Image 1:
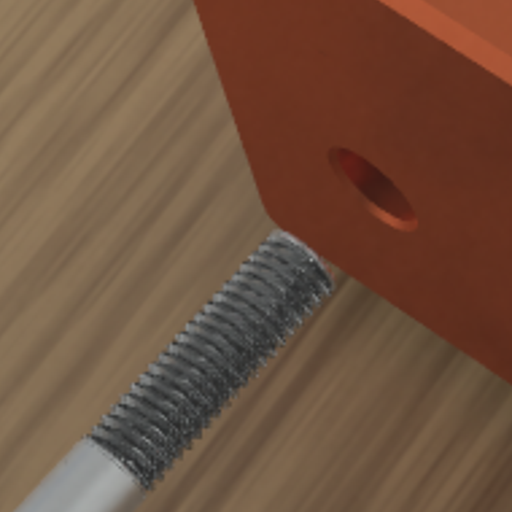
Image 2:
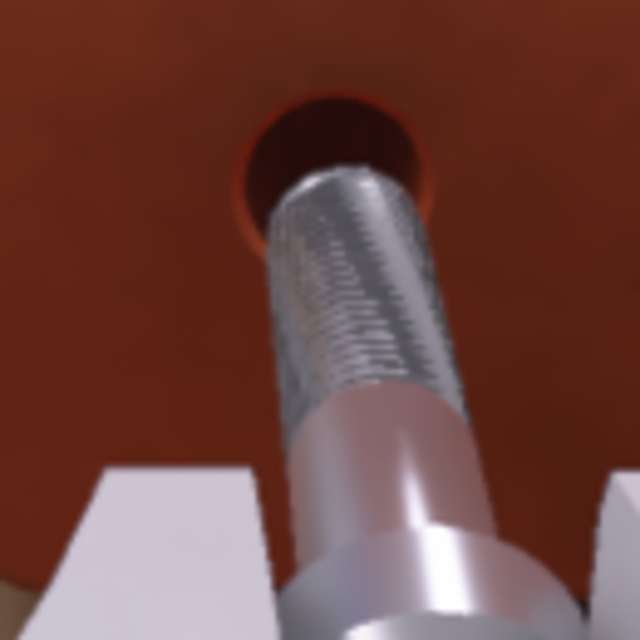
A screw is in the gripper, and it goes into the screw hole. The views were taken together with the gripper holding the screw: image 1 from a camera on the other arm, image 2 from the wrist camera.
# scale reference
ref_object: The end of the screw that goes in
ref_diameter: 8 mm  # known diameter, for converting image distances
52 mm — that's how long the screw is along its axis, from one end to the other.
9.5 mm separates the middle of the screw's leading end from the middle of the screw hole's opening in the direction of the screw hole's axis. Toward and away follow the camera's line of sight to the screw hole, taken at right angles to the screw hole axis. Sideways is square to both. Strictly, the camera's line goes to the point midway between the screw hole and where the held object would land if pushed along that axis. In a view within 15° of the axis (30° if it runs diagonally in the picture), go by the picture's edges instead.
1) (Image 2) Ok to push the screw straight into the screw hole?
Yes. It's lined up and straight, so slide it straight in.
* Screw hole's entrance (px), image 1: [372, 189]
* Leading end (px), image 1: [305, 258]
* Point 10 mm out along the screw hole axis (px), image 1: [302, 264]
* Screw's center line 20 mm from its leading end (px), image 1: [161, 416]
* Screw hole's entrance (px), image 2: [333, 188]
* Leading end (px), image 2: [344, 241]
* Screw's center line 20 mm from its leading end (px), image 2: [371, 403]
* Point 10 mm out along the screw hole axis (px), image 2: [343, 255]
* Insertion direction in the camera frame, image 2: [0.03, -0.52, 0.85]
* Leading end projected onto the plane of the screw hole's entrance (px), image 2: [335, 178]
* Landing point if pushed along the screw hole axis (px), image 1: [372, 186]
